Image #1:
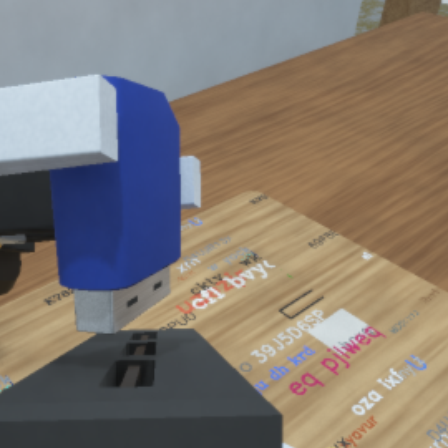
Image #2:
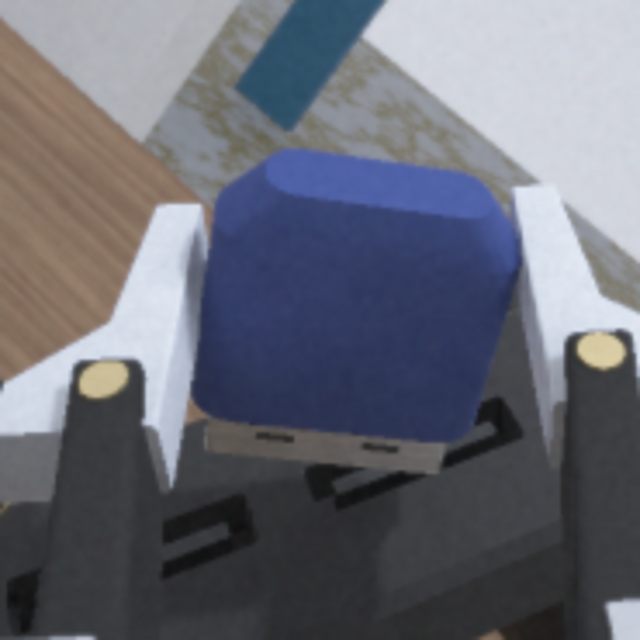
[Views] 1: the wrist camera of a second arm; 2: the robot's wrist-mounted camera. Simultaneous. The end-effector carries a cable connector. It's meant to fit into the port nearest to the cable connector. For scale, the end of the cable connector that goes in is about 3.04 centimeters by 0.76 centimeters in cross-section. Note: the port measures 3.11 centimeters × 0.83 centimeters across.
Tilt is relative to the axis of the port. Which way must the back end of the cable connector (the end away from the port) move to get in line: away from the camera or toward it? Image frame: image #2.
Toward it
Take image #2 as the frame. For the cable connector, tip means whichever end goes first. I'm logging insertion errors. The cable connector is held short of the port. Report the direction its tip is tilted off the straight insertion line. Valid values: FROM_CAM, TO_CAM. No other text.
TO_CAM
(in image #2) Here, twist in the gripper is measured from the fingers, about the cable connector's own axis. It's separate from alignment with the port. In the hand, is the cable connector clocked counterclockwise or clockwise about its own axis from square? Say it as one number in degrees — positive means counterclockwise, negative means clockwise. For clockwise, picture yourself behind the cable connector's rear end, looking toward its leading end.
1
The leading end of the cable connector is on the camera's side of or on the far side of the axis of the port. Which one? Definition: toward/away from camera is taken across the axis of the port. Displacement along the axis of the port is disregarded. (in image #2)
Camera's side
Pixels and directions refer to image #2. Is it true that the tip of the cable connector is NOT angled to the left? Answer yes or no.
no
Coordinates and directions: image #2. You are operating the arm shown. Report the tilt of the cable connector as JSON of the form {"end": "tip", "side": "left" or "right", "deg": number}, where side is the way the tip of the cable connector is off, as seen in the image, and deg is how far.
{"end": "tip", "side": "left", "deg": 14}
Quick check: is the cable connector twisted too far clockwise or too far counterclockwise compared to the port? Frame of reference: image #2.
clockwise
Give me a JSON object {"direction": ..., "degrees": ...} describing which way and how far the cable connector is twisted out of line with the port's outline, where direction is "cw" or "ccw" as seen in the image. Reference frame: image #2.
{"direction": "cw", "degrees": 21}
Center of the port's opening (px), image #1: (131, 371)
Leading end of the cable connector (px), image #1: (128, 310)
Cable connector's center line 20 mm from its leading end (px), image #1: (124, 208)
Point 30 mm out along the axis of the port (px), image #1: (126, 198)
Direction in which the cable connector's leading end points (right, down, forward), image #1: [0.02, 0.95, 0.32]
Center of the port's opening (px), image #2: (415, 452)
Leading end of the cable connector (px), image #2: (323, 441)
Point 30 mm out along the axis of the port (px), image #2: (408, 296)
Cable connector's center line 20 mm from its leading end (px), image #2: (350, 323)
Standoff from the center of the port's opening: 10 mm
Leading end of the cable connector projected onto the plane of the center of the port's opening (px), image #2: (329, 491)
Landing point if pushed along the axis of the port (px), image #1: (130, 361)
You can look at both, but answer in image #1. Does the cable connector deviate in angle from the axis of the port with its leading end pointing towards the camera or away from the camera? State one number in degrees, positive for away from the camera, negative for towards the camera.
14
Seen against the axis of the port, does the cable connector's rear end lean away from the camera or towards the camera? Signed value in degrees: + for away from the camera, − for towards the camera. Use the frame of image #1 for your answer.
-14
